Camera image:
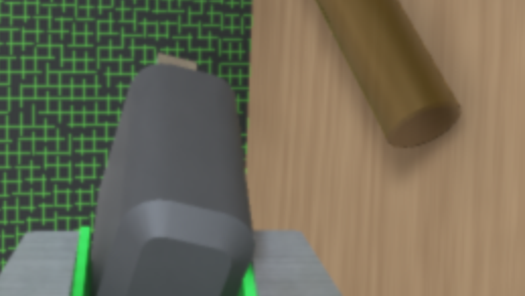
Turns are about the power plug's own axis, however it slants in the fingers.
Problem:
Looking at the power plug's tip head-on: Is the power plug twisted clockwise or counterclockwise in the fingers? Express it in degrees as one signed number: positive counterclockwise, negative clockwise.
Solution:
16
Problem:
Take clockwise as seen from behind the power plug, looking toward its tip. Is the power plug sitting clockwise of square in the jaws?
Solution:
Yes
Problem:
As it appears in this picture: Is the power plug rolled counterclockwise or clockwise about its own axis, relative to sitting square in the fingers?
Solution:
Clockwise
